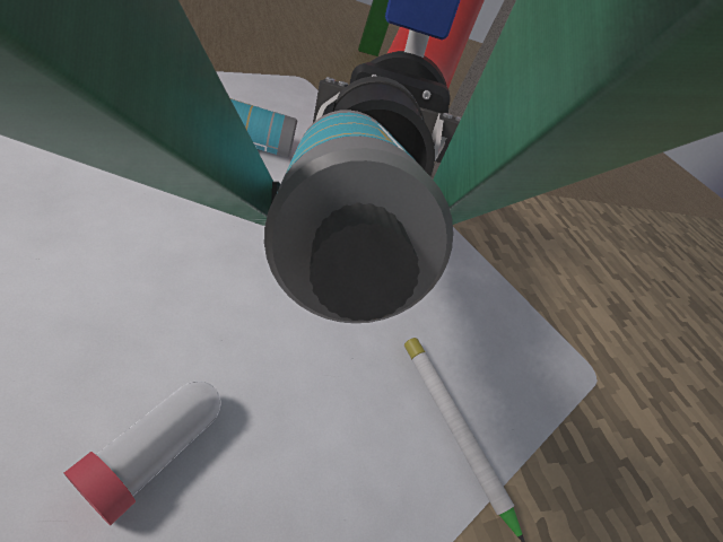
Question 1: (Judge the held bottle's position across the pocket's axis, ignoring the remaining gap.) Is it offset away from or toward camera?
Toward
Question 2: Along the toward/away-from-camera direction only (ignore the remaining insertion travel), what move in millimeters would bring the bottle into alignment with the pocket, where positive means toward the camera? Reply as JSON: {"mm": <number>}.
{"mm": -2}
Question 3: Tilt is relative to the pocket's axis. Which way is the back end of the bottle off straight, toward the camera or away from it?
Toward the camera, by 7°.
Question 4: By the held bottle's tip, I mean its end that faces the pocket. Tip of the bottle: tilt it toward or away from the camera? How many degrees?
Toward, 7°
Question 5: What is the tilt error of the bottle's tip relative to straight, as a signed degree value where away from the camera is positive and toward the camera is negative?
+7°
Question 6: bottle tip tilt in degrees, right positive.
-4
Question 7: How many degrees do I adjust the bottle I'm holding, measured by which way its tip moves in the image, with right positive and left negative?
4°
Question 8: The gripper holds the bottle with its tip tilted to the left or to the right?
The tip is tilted to the left.
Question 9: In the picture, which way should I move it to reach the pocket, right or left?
right
